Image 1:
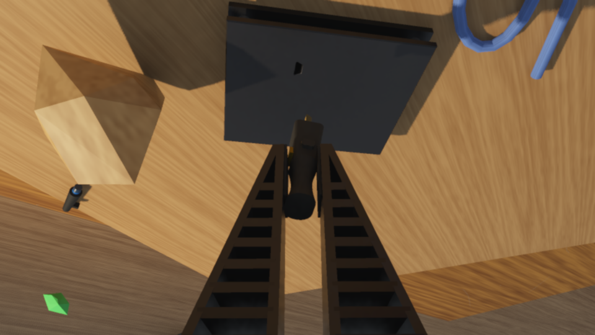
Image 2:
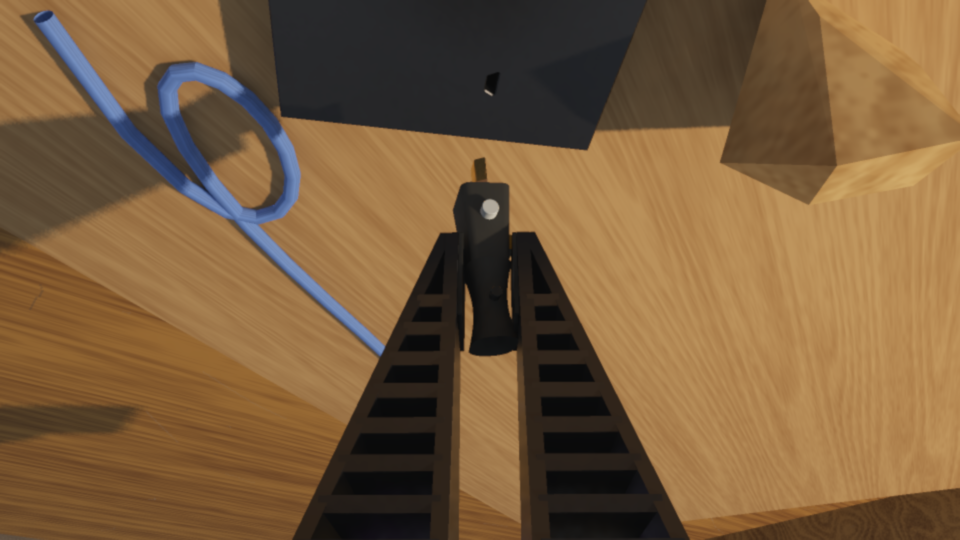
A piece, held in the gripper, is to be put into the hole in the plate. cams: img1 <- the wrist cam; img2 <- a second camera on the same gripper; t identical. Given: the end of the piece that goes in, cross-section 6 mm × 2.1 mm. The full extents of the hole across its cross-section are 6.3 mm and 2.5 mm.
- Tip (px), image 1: [307, 121]
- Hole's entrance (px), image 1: [298, 69]
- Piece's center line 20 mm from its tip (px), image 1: [303, 162]
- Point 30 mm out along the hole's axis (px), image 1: [298, 132]
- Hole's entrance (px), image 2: [491, 83]
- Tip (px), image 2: [477, 164]
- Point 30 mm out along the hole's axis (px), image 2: [493, 187]
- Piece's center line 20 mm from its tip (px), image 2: [485, 255]
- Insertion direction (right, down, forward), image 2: [0.00, -0.83, 0.56]
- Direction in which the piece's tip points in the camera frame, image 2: [-0.08, -0.91, 0.40]
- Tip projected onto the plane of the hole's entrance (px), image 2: [477, 81]
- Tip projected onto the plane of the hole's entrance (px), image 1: [306, 70]
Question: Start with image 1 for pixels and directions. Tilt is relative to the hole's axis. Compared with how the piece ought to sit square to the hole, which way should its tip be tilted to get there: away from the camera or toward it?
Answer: Toward it
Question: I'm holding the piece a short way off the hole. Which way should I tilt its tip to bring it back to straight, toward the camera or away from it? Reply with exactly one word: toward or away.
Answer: toward
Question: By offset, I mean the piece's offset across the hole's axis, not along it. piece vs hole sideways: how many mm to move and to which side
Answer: 3.1 mm, left
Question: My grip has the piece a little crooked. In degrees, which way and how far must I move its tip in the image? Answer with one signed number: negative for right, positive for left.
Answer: 4°
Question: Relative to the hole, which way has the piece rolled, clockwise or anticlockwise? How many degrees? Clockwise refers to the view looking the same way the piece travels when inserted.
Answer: Clockwise, 2°
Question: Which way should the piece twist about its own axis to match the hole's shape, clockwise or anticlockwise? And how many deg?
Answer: Anticlockwise, 2°
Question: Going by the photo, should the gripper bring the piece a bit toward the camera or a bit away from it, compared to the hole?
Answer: A bit toward the camera, 0.6 mm.
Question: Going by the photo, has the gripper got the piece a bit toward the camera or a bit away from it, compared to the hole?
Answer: A bit away from the camera, 0.6 mm.
